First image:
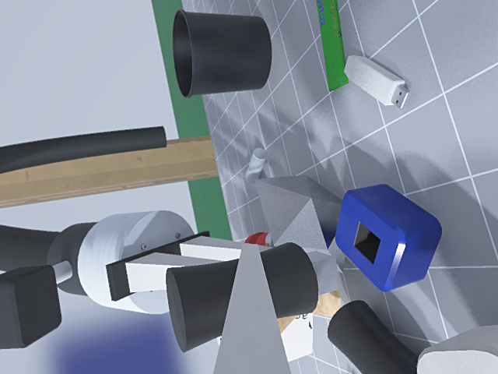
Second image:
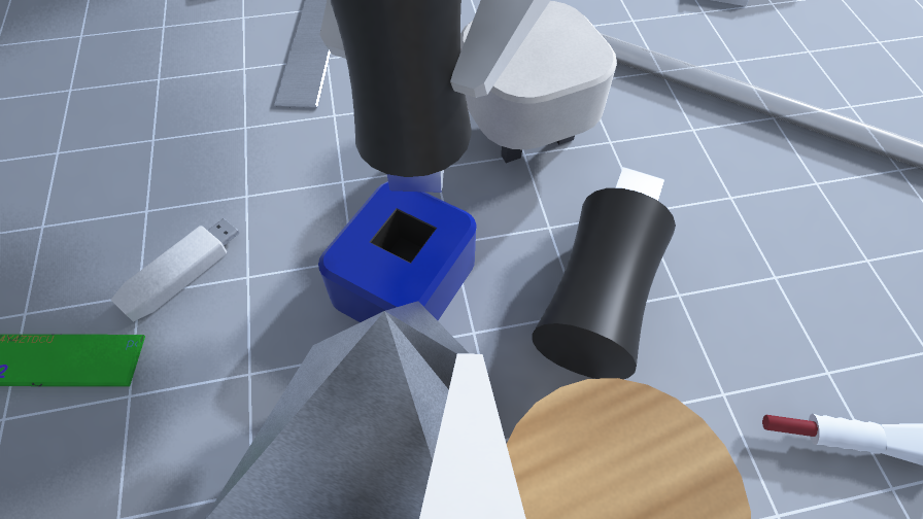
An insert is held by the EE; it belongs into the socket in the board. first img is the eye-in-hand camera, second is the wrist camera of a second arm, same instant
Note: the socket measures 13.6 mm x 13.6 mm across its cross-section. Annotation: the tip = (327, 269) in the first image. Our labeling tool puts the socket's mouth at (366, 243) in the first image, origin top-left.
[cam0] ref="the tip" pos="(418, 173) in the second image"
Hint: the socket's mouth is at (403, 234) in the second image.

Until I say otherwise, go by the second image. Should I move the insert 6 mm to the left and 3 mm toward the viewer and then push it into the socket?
Not yet. Tilt the insert's rear end 2° toward the viewer, pivoting on its tip. Roll it 27° clockwise, as seen from its rear end. Then make that move, and guide it straight in.

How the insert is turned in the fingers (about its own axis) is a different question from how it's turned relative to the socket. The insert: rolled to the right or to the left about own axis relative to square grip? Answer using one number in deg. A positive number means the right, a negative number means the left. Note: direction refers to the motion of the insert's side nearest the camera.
+20

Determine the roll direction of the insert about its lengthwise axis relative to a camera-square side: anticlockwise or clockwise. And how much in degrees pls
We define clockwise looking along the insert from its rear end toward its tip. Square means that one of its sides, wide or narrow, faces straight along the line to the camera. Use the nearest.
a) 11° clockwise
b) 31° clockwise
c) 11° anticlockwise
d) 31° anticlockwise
a

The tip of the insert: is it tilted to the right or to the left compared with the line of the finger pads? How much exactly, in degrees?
Right, 1°
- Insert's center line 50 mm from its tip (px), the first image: (213, 299)
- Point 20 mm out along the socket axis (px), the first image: (328, 252)
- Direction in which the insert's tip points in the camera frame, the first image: [0.91, -0.12, 0.39]
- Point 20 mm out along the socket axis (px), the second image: (397, 191)
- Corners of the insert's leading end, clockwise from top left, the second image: (397, 154), (444, 156), (440, 192), (391, 190)
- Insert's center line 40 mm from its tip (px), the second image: (403, 41)
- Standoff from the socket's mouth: 24 mm
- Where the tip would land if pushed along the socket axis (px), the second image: (422, 225)
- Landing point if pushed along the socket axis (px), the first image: (373, 256)
